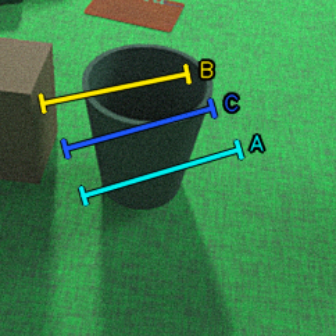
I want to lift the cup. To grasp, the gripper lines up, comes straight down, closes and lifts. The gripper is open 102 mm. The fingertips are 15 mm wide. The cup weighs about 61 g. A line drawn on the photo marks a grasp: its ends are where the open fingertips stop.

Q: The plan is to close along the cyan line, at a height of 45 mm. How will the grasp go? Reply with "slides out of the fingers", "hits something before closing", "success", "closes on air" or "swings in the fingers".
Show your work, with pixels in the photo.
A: Open fingertips: (83, 195) and (239, 149)
Way in: clear.
The fingers overlap it by 40 mm from their tips.
They meet a corner or a slope.
That's too steep for friction to hold.
Answer: slides out of the fingers
